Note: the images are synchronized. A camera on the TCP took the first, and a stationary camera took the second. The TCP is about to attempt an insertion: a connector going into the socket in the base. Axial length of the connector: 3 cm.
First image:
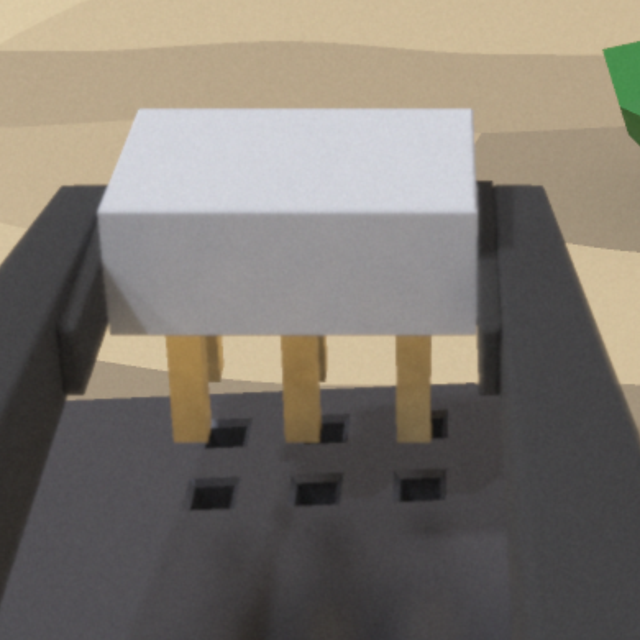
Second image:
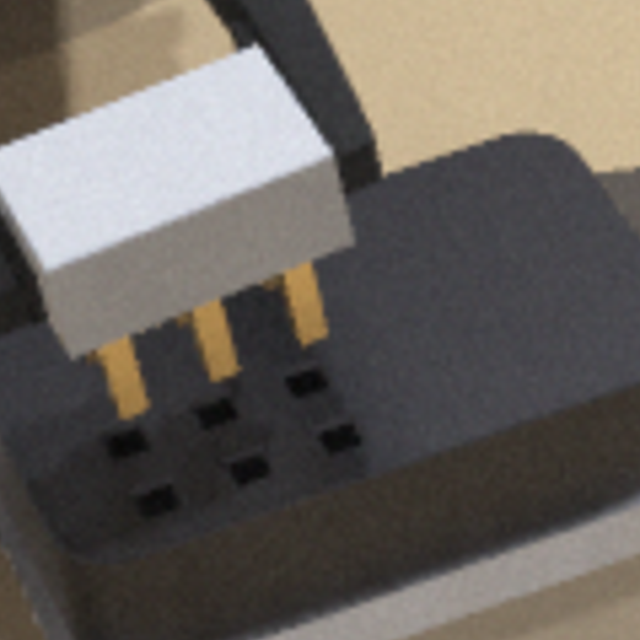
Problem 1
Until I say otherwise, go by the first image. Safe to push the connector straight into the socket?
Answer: Not yet. Swing the connector's rear end 4° to the left, pivoting on its leading end. Shift the connector 0.6 mm to the right and 5.6 mm away from the viewer. Then guide it straight in.
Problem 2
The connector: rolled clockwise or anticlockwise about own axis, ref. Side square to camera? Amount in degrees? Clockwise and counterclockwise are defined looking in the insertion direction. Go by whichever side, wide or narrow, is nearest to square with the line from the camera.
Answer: 5° clockwise
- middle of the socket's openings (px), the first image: [319, 458]
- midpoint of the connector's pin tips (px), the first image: [307, 402]
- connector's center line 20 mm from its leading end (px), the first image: [300, 244]
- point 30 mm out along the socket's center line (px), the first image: [293, 234]
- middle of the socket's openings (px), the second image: [233, 437]
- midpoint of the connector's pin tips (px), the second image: [203, 340]
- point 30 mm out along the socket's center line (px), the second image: [199, 250]
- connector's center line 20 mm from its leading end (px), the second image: [170, 219]
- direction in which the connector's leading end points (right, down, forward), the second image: [0.19, 0.75, 0.64]
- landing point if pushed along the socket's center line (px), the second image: [216, 411]
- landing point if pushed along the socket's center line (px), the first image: [317, 487]
